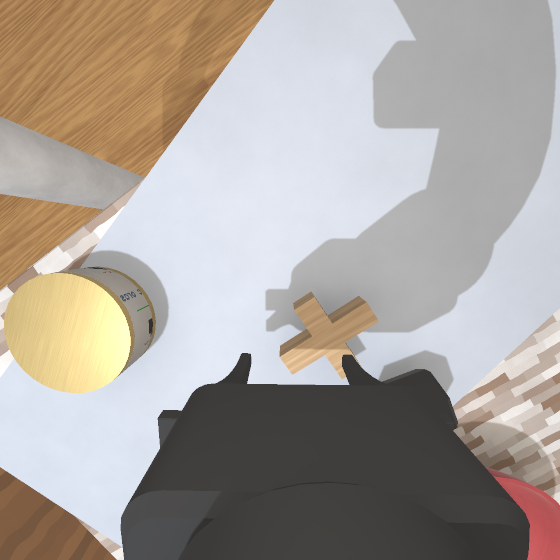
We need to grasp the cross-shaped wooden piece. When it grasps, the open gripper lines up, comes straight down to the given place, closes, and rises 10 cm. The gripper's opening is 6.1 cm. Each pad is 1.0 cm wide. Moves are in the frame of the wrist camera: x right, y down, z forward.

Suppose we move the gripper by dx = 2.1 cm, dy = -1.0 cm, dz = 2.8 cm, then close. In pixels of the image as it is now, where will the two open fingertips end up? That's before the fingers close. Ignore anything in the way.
[281, 335] and [359, 336]

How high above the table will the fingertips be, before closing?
0.7 cm

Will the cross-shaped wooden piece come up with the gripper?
Yes

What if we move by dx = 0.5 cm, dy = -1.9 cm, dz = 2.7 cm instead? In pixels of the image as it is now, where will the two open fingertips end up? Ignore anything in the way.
[261, 324] and [340, 325]

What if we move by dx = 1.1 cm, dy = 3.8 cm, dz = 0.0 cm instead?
[268, 416] and [358, 417]

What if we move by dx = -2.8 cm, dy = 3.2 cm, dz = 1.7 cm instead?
[216, 395] and [298, 396]
